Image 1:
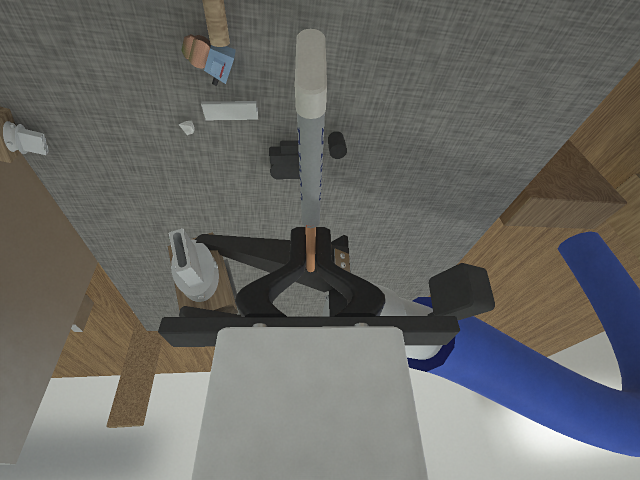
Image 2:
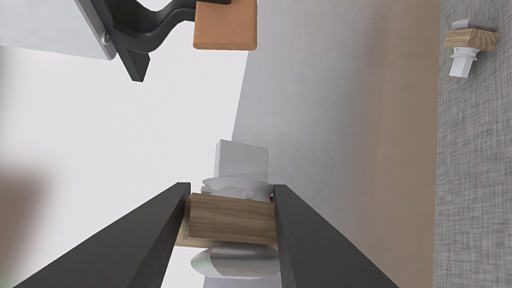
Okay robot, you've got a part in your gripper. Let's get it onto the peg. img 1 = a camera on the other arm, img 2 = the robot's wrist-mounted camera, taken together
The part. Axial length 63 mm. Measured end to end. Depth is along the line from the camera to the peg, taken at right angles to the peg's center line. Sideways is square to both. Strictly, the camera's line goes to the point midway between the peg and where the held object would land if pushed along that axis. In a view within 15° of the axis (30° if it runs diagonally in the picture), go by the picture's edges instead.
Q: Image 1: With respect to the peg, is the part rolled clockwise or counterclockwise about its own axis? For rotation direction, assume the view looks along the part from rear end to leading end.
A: Clockwise
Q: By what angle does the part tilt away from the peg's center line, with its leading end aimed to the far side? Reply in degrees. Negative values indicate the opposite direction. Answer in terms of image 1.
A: 1.1
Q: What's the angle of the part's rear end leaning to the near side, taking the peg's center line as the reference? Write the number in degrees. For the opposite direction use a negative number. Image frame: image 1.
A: 1.1
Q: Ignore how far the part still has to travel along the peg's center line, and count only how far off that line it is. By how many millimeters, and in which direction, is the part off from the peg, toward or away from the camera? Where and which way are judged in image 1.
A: 34.3 mm away from the camera
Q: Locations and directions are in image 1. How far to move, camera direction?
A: 34.3 mm toward the camera.
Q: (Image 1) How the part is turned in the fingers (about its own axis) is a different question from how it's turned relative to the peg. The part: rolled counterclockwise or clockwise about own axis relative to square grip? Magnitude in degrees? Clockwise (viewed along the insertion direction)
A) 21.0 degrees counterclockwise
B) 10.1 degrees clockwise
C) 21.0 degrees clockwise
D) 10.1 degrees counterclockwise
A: C
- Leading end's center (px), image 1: [179, 249]
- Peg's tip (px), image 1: [310, 252]
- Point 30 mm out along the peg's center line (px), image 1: [310, 275]
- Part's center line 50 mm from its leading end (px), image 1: [206, 284]
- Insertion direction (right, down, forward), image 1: [0.02, -0.49, -0.87]
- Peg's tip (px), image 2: [224, 46]
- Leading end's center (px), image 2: [242, 146]
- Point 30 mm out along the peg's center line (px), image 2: [220, 125]
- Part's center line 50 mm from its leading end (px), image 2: [237, 247]
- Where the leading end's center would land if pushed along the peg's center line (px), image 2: [242, 132]
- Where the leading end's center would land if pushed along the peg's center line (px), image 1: [174, 242]
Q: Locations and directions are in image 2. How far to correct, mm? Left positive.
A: 8.4 mm
